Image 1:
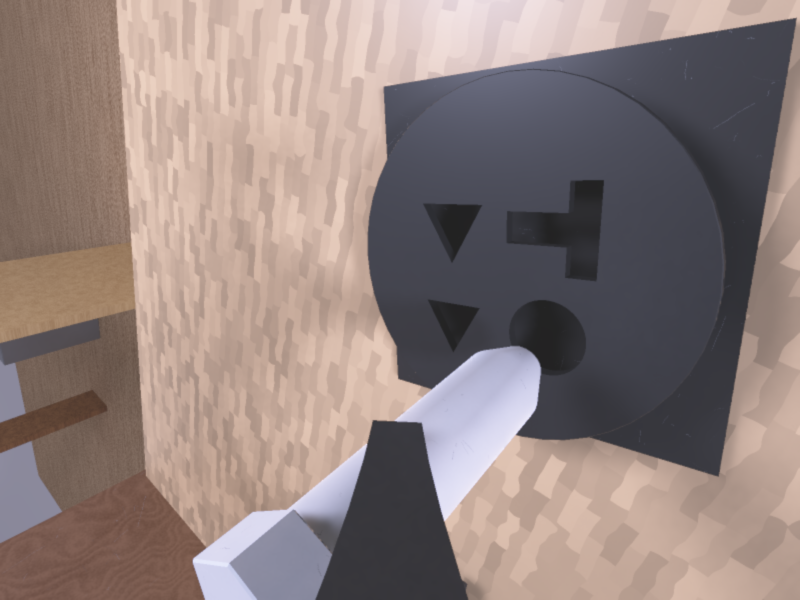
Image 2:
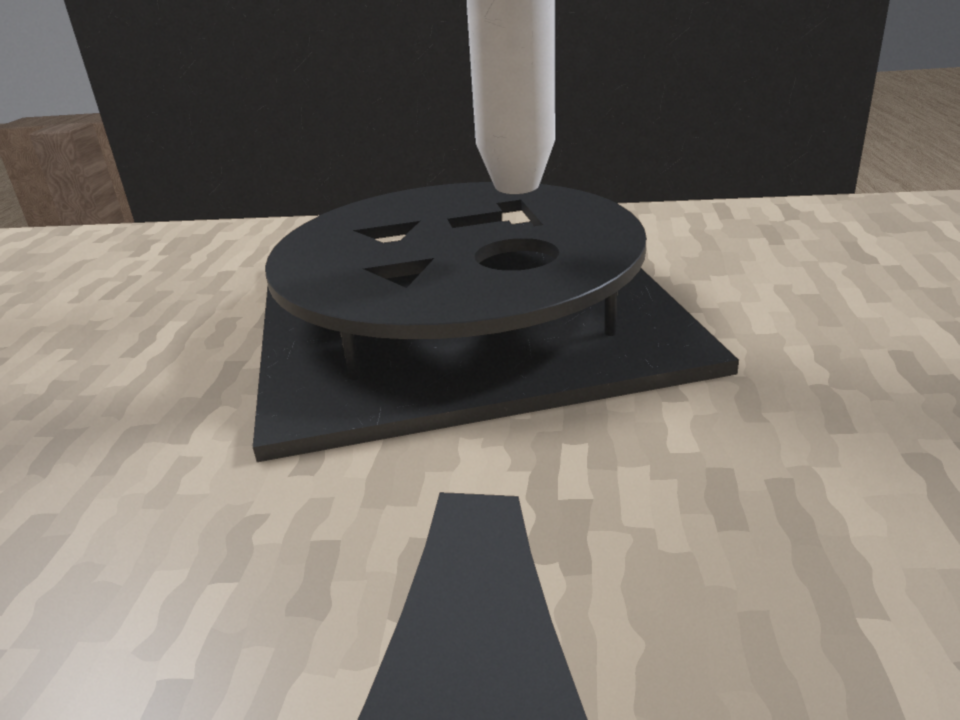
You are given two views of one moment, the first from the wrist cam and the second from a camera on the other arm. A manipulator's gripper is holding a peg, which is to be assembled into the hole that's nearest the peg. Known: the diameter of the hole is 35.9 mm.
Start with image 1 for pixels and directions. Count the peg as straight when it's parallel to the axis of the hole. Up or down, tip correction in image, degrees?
Down 5°
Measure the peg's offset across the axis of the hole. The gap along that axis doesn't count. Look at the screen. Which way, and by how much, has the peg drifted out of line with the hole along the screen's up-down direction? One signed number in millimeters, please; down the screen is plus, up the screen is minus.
+2 mm
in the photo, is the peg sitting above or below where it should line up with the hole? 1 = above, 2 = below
2
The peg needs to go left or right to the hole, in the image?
Left
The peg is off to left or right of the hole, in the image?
Right
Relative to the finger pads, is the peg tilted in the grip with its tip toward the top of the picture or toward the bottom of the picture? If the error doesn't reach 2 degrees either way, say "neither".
up
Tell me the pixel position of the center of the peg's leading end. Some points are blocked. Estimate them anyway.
(519,366)
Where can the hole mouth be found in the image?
(545,338)
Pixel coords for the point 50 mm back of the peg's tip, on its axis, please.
(454,431)
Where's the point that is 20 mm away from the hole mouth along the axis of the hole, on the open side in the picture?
(527,352)
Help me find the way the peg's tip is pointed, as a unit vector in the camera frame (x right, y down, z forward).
[0.61, -0.33, 0.72]
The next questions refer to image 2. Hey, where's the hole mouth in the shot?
(516,253)
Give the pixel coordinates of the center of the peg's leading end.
(516,185)
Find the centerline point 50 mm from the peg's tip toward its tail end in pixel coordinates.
(512,53)
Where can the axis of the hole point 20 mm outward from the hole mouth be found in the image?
(514,207)
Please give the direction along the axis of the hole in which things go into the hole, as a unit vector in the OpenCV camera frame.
[0.07, 0.86, 0.50]
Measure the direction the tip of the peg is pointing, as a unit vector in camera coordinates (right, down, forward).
[0.06, 0.82, 0.57]
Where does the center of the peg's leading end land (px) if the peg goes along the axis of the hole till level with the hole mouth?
(520,255)
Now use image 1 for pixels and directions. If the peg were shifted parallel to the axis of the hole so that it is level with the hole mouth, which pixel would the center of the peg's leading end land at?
(547,342)
